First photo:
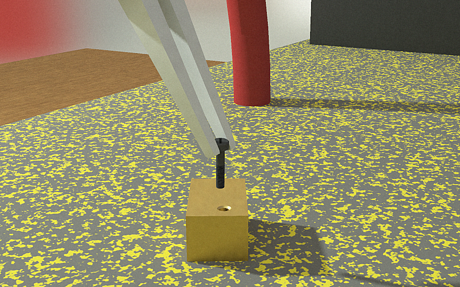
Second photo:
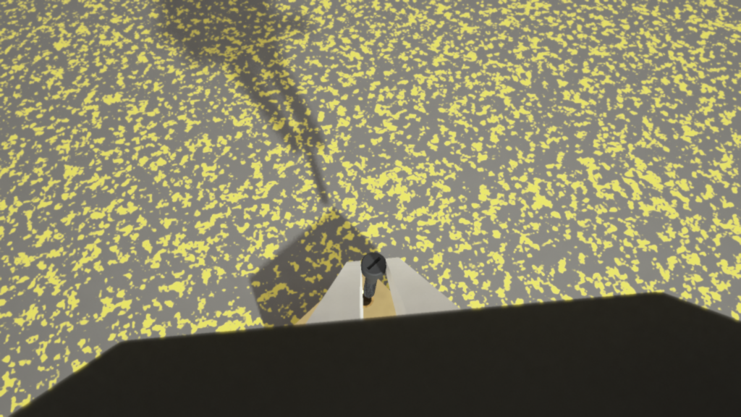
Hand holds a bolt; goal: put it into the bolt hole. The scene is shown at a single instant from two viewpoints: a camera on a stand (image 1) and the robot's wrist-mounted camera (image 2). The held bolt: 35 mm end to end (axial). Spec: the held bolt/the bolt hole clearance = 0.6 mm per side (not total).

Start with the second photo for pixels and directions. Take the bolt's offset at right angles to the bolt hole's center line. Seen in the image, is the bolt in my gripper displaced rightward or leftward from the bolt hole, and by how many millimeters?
Rightward, 2.5 mm
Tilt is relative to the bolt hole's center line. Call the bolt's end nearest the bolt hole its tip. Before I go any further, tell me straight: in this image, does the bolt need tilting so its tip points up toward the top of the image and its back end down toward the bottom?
Yes
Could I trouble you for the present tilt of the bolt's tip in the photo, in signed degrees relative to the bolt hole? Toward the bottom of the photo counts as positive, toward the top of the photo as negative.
+6°
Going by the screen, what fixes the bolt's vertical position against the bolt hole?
Bring it higher
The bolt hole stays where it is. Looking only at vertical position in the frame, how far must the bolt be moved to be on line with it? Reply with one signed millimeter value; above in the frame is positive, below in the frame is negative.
+1.0 mm
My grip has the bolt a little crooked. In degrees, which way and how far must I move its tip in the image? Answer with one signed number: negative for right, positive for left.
-5°
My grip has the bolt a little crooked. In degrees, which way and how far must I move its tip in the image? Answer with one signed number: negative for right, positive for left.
-5°
